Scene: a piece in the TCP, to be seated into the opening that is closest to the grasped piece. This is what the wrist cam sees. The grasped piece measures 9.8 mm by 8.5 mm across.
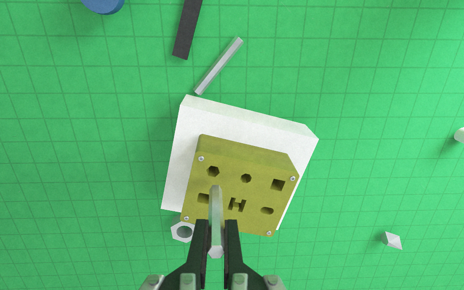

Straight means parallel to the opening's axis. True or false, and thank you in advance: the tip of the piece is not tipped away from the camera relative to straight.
False
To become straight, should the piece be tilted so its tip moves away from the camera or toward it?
It should be tilted so its tip moves toward the camera.
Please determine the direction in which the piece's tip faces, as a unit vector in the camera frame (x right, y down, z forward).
[-0.07, -0.33, 0.94]
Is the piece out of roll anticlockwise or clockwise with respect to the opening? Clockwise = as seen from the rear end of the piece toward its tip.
anticlockwise
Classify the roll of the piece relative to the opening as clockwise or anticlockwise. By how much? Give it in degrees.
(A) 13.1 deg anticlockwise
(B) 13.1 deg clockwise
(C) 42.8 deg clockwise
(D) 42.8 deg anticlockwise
A
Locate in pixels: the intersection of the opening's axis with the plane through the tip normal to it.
(212, 179)
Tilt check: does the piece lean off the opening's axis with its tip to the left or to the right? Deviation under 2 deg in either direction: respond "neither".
neither
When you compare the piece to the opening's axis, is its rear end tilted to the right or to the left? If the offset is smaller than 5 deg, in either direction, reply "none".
none
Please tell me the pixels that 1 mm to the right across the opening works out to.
1.2
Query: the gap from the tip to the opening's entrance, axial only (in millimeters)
12.1 mm
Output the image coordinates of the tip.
(215, 189)
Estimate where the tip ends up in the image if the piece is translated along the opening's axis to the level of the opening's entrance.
(215, 180)
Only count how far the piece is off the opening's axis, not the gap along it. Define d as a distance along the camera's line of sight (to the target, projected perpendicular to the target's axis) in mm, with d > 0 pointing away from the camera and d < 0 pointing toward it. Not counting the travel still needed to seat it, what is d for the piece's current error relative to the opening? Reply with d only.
8.9
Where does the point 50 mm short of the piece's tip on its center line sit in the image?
(215, 232)
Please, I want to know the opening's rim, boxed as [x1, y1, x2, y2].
[206, 165, 219, 177]
